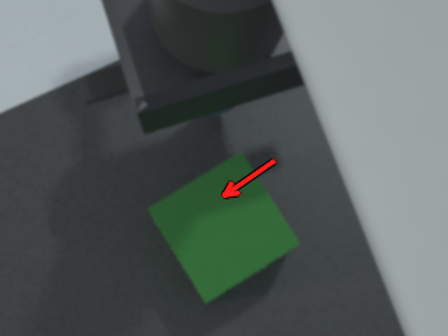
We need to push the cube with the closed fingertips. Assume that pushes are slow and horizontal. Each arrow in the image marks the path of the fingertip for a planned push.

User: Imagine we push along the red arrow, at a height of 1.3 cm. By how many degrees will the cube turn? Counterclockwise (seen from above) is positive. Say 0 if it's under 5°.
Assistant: 26
